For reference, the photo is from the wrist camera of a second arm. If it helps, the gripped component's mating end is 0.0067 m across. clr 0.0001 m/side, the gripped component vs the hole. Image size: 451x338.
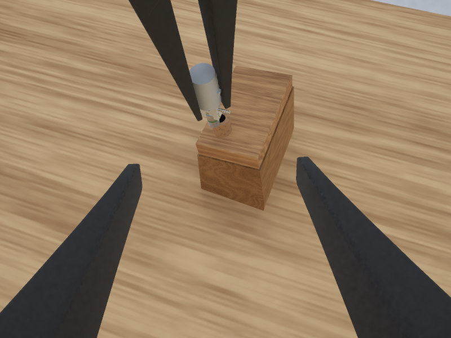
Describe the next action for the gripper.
Tilt the gripped component's back end 8 degrees to the far side, pivoting on its tip. Move the gripped component 4 mm right and 5 mm to the far side. Then push it straight in.

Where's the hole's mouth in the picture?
(219, 118)

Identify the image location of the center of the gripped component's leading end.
(214, 124)

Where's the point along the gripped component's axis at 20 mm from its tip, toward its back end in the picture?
(209, 104)

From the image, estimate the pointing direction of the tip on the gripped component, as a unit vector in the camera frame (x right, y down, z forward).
[0.11, 0.42, 0.90]

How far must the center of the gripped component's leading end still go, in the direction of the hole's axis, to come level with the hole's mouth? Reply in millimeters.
2 mm

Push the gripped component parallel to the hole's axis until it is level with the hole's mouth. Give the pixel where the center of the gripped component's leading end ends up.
(214, 126)
